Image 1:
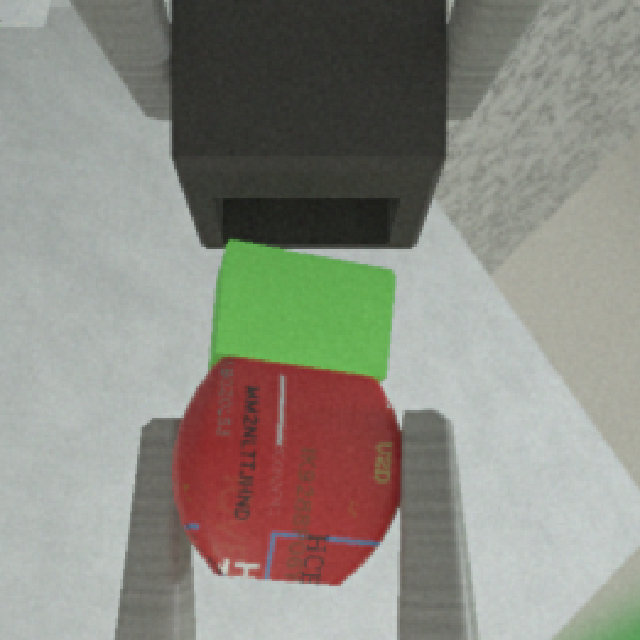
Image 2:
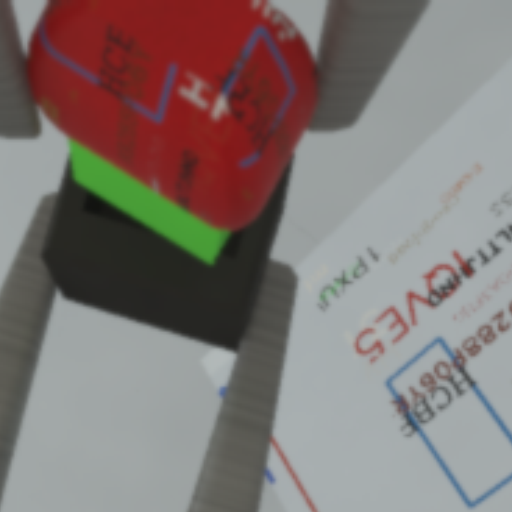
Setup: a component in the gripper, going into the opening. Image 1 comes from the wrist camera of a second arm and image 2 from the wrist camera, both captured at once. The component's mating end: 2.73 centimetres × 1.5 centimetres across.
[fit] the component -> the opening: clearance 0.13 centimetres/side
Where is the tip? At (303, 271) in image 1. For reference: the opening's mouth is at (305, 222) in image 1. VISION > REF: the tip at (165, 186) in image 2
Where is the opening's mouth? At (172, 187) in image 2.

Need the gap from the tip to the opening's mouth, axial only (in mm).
9.7 mm
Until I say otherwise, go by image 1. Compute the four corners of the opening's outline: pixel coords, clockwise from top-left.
(211, 197), (400, 197), (388, 244), (223, 244)
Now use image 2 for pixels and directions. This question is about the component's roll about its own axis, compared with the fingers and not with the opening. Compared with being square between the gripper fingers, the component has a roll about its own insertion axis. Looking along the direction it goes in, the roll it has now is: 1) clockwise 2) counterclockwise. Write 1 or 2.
1
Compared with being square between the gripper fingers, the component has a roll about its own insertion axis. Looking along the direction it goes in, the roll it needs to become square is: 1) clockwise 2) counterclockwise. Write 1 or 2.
2
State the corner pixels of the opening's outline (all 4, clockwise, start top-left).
(109, 114), (264, 163), (235, 258), (82, 210)
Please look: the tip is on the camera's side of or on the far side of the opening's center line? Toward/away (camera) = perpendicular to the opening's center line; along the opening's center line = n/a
Camera's side
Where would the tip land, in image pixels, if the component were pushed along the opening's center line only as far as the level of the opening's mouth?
(168, 209)
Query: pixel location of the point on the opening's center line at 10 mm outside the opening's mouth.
(170, 161)
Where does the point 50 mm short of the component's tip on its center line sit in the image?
(178, 12)
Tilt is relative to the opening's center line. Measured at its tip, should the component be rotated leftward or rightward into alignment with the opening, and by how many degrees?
Rightward, 5°
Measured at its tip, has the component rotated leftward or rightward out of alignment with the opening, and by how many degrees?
Leftward, 5°
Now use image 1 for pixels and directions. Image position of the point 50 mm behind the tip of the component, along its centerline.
(276, 572)
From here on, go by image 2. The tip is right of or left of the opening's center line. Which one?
Left
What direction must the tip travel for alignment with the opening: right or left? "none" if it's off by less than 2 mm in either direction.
none
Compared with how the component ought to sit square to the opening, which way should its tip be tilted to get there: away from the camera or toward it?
Toward it
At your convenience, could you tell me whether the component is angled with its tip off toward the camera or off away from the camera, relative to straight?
Away
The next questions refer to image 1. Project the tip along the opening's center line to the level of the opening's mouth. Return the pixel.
(303, 211)
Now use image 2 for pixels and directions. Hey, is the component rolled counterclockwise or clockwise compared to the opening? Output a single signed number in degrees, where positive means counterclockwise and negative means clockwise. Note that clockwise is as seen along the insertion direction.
-12
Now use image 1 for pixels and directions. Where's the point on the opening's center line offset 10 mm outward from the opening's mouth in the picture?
(305, 281)
